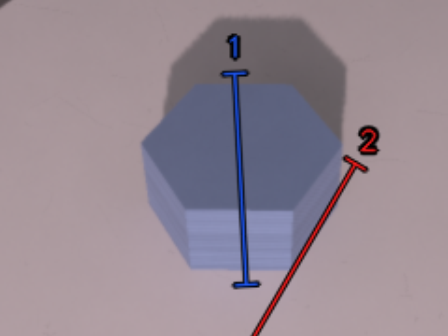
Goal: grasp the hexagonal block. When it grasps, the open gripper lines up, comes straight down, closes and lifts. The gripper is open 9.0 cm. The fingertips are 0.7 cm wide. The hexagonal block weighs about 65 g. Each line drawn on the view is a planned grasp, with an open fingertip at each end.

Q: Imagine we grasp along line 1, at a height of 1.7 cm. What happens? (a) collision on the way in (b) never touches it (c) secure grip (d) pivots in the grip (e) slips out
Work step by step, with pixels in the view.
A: Open fingertips: (234, 73) and (246, 284)
Way in: clear.
The fingers overlap it by 1.1 cm from their tips.
Width at the pads: 5.4 cm
Once gripped, the pads press on it head-on.
Weight: about 65 g
Center of mass: (242, 175), 0.1 cm horizontally from the middle of where it's gripped
The pads can hold that.
Answer: c
